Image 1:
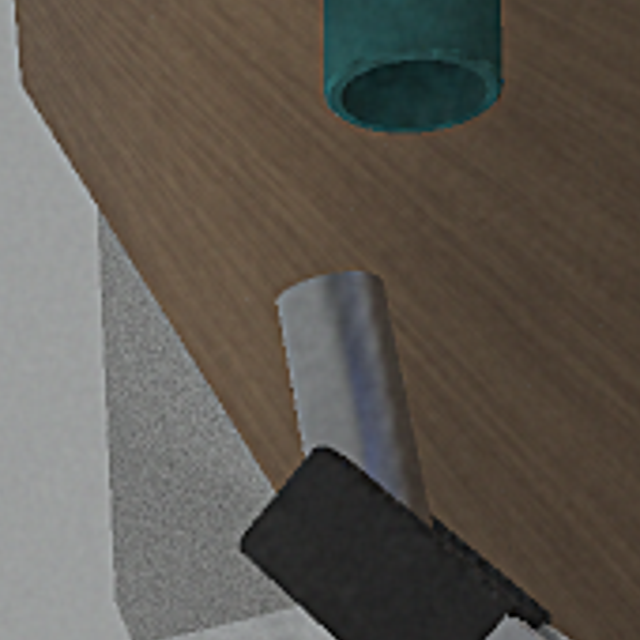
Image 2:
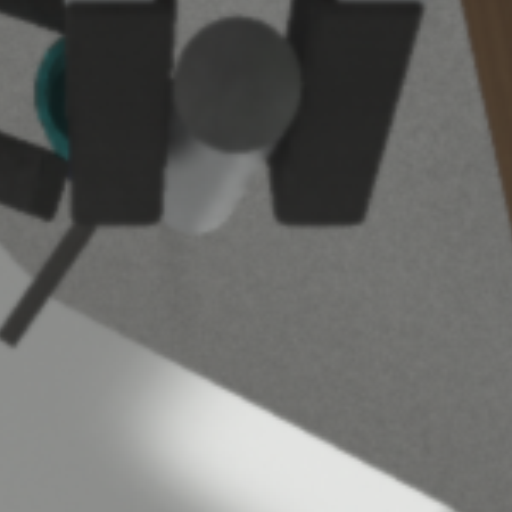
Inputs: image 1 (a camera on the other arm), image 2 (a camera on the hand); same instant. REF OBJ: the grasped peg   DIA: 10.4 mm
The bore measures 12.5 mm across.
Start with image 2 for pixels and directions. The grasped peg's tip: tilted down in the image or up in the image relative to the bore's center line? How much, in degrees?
Down, 10°
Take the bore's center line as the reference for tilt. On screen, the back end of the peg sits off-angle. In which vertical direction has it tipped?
Up
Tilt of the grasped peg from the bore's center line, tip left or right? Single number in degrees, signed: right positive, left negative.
0
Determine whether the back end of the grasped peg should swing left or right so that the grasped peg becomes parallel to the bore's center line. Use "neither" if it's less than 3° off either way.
neither
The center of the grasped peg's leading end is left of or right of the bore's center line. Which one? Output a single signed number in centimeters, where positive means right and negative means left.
+1.1
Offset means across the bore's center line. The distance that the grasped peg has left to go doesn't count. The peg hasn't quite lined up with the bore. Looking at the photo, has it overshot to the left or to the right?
It has overshot to the right.
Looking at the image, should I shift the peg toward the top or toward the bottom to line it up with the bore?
Shift it toward the top of the image.
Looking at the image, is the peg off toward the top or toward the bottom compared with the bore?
It's off toward the bottom of the image.
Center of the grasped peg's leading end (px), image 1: [330, 293]
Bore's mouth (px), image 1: [413, 96]
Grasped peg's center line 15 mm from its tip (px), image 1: [359, 443]
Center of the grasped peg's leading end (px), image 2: [194, 186]
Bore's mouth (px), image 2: [96, 94]
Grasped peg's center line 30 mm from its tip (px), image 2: [228, 106]
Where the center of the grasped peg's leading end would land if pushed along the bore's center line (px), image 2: [184, 190]
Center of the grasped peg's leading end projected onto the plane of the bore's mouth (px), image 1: [329, 164]
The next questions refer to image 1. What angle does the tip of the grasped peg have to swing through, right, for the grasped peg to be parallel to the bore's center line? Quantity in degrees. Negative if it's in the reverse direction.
+10
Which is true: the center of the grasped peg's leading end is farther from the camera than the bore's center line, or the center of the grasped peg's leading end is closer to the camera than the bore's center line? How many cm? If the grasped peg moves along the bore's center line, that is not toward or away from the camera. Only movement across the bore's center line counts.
Farther, 1.3 cm
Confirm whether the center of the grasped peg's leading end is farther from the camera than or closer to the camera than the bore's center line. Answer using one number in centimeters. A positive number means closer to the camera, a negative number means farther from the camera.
-1.3
